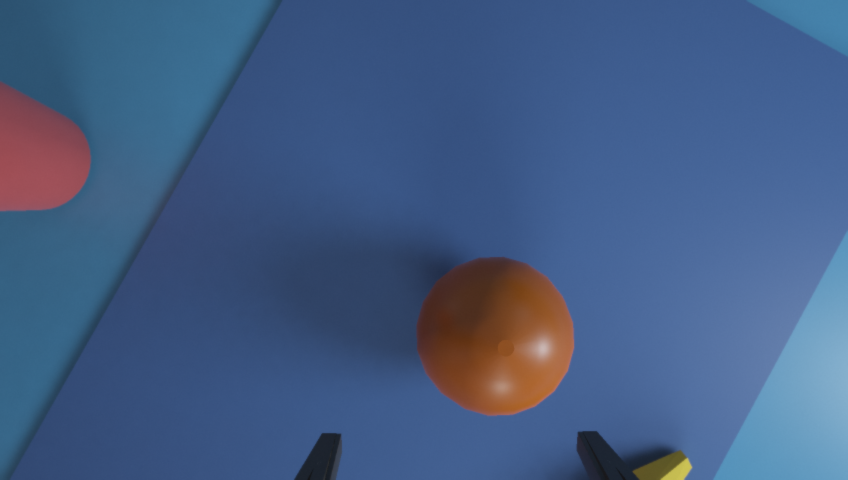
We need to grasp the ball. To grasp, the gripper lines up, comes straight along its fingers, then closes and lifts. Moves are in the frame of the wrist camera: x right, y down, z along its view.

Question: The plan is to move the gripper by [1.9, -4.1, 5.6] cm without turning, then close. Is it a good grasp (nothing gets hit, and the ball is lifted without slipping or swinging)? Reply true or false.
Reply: false

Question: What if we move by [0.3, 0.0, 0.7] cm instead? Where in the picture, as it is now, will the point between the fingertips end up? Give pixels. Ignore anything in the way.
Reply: [467, 431]

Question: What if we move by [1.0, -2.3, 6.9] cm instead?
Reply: [474, 316]
